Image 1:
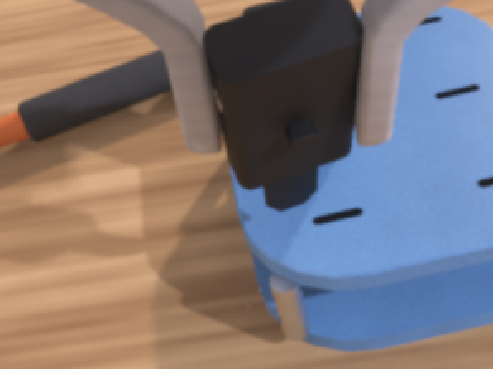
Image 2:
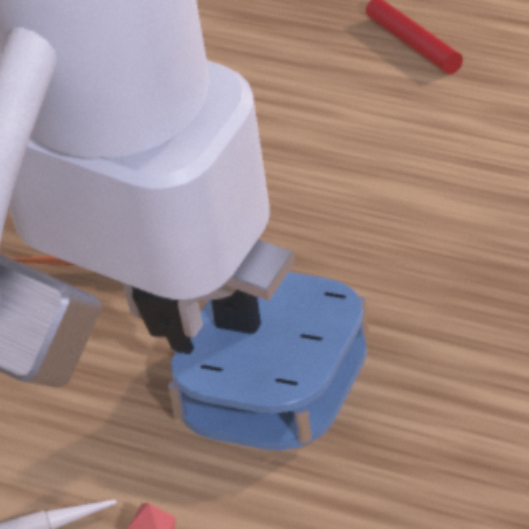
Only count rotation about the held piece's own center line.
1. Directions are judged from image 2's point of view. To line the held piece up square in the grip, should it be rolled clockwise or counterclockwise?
clockwise
